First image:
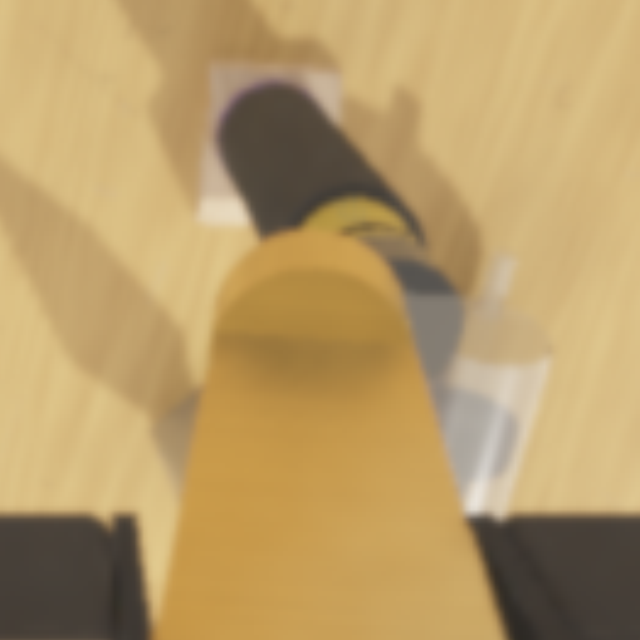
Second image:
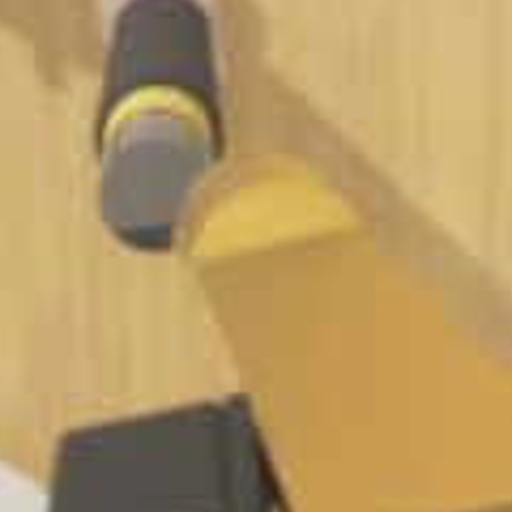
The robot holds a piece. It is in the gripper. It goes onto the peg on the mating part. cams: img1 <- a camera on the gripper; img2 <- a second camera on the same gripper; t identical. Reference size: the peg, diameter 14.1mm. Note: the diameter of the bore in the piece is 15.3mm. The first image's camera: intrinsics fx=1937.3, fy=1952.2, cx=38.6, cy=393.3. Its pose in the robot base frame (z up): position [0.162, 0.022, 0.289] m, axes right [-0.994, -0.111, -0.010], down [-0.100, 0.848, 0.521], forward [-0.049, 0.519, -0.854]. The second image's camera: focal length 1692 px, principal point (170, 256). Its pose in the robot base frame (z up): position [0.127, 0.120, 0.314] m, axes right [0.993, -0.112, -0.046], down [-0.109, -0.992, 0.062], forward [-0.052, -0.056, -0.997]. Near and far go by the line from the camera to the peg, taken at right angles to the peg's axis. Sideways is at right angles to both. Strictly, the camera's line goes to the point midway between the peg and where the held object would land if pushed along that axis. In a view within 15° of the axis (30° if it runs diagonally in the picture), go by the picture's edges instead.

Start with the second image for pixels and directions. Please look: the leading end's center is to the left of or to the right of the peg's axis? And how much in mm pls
right, 11.2 mm
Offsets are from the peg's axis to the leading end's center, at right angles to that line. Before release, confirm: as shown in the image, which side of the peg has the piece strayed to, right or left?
Right
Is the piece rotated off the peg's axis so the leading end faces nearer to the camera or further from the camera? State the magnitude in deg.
further, 1°
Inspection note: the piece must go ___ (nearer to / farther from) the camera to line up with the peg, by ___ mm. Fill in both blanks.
Nearer to, 1.6 mm
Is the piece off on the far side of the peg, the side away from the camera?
Yes
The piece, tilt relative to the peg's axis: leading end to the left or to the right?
left
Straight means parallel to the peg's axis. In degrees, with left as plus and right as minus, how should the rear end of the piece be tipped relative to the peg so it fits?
+7°
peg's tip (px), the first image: (396, 325)
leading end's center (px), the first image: (308, 324)
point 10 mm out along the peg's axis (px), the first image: (414, 352)
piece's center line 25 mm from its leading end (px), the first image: (312, 403)
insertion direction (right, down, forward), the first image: [0.00, -0.30, 0.95]
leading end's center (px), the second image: (256, 231)
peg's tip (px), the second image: (156, 197)
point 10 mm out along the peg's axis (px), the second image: (156, 220)
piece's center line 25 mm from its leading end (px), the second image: (298, 297)
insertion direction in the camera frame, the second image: [0.00, -0.30, 0.95]
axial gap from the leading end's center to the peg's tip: 11.9 mm
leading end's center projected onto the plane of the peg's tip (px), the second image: (251, 203)
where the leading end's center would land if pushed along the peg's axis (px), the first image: (293, 294)
